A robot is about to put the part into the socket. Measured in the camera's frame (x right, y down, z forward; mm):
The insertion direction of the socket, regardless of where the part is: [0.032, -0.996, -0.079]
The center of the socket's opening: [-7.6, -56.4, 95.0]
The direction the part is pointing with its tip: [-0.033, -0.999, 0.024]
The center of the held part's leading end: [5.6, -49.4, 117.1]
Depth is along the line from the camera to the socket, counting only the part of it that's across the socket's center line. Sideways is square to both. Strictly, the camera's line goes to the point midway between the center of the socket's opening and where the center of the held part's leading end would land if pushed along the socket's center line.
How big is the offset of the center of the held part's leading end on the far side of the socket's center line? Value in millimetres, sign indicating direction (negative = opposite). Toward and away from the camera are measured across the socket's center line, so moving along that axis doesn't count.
+21.2
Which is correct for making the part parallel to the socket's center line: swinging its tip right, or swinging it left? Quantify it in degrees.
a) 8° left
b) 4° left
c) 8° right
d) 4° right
d
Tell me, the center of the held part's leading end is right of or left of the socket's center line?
Right
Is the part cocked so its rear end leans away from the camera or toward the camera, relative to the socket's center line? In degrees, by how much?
Toward, 6°
